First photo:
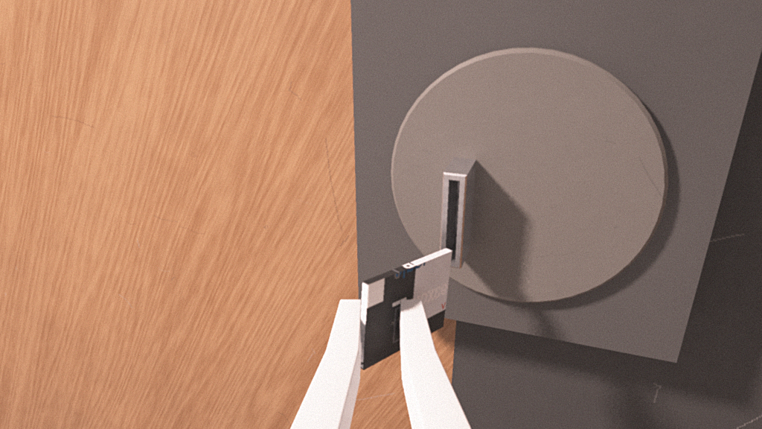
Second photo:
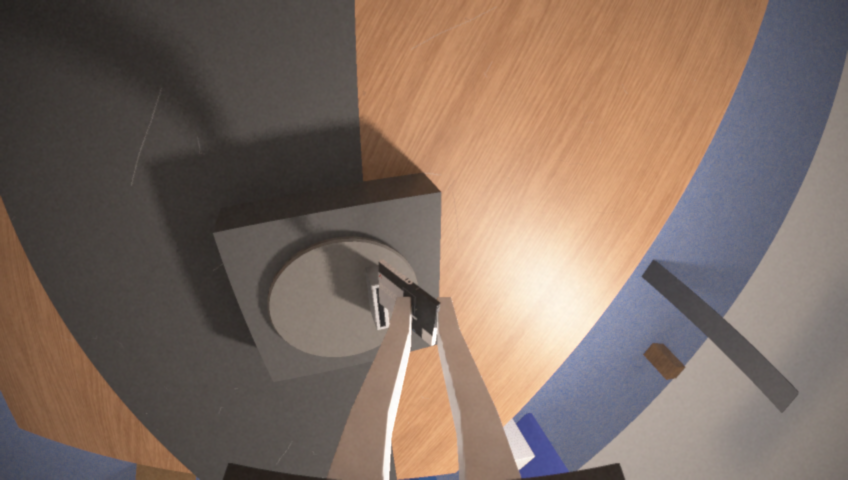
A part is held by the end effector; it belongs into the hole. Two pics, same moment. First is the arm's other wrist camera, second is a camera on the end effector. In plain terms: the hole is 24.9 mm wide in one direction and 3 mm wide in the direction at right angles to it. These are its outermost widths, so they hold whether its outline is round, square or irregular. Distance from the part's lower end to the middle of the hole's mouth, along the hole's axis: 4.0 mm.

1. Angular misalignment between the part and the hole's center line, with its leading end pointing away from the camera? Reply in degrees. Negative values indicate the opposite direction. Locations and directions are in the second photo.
-11
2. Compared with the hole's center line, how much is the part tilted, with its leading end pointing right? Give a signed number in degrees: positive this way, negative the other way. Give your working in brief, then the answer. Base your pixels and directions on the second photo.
Leading end at (380, 281)
30 mm back along its center line: (432, 322)
If it were straight, that would be at (400, 331)
The difference has a component of 33.2 px right
At about 2.72 px/mm, that's 33.2 / 2.72 = 12.2 mm
Its back end leans asin(12.2 / 30) = 24° that way, so its leading end points left
So: -24
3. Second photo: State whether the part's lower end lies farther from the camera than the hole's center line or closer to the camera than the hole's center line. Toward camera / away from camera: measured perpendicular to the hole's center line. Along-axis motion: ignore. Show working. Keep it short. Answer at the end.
The second photo: leading end at (380, 281), hole at (381, 308)
The first photo: leading end at (445, 288), hole at (452, 222)
Let g be the gap along the axis, d the offset away from the second photo's camera, and s the offset to the right in the second photo
s ≈ 3.9 mm
In the second photo it looks -10.4 mm out along the axis: 0.69 g + 0.72 d - 0.01 s = -10.4
In the first photo it looks 17.3 mm out along the axis: 0.46 g - 0.74 d + 0.5 s = 17.3
Solving: g = 4.0 mm, d = -18.2 mm
So: Closer
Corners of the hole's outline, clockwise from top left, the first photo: (448, 179), (459, 180), (455, 263), (444, 261)
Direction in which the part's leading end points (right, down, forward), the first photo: [0.71, -0.21, 0.68]
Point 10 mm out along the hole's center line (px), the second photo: (386, 322)
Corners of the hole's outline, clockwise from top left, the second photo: (375, 288), (382, 286), (386, 326), (380, 327)
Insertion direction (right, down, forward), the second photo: [-0.33, -0.51, 0.79]
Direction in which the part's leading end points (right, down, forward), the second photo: [-0.71, -0.46, 0.54]
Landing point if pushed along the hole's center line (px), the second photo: (378, 275)
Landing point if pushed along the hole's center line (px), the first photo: (448, 281)
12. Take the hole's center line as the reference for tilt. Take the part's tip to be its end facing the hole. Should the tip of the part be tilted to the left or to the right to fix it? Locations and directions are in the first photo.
The tip should be tilted to the left.
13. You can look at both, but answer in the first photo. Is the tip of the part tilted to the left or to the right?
The tip is tilted to the right.
